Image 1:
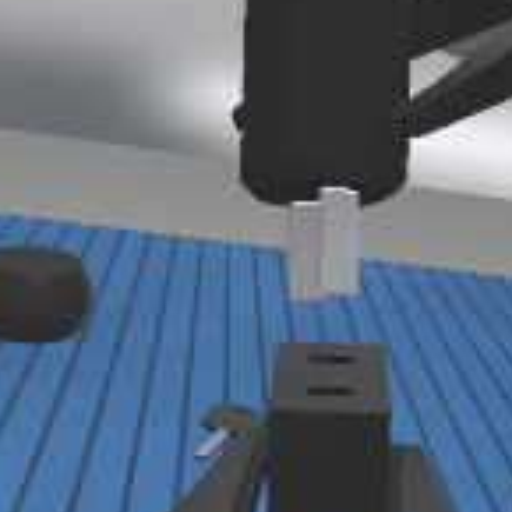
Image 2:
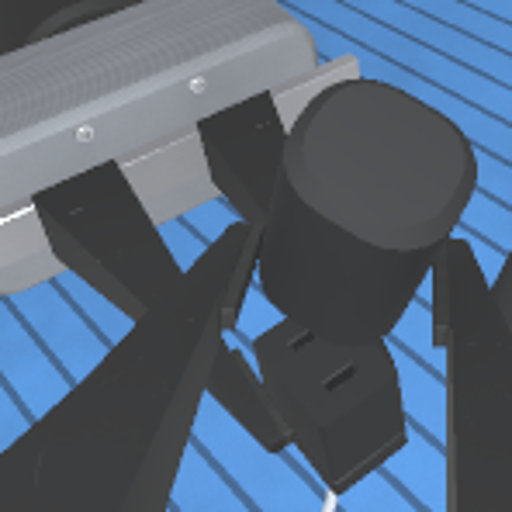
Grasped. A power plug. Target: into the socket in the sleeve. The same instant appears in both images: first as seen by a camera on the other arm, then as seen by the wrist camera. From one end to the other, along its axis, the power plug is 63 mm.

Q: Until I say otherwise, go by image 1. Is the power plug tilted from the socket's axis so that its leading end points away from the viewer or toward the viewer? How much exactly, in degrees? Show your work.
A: If it were straight, the power plug would be seen about 70° from end-on
It's seen about 96° from end-on
Its back end leans 96 - 70 = 26° away from the viewer, so its leading end points toward the viewer
So: 26 degrees toward

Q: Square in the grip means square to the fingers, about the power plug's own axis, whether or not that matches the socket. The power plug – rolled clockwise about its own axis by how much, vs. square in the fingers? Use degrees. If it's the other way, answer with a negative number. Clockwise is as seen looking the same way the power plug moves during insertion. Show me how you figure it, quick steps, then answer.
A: Across its leading end, its midline runs from [303, 296] to [338, 298]
Square in the fingers, that would run from [308, 296] to [333, 299]
So it's rolled about 24° clockwise
So: 24

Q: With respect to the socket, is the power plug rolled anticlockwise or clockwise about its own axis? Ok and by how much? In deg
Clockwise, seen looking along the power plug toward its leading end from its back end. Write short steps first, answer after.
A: Across its leading end, its midline runs from [303, 296] to [338, 298]
Matched to the socket, that would run from [301, 297] to [340, 298]
So it's rolled about 25° anticlockwise
So: 25 degrees anticlockwise

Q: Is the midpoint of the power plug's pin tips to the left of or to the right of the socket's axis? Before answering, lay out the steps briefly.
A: Leading end at [321, 297], socket at [330, 374]
Gap along the axis ≈ 13.6 mm
Pushed straight in, it lands at [318, 373]
Its miss has a component of 12.0 px to the left
Scale that way ≈ 5.96 px/mm
Offset = 12.0 / 5.96 = 2.0 mm
So: Left
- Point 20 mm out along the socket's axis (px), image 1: [334, 261]
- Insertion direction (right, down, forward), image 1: [-0.04, 0.94, 0.33]
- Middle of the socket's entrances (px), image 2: [323, 356]
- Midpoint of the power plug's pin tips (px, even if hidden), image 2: [323, 306]
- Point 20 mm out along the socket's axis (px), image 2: [309, 289]
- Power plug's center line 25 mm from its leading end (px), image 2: [343, 256]
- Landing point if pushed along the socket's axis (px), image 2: [331, 351]

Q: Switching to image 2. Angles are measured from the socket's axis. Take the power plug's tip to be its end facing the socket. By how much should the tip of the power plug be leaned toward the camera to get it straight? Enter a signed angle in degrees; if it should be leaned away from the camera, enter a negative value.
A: 23°

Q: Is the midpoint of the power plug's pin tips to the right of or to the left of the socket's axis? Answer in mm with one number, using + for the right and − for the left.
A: 1.9

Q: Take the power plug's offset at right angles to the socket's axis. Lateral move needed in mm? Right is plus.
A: -1.9 mm
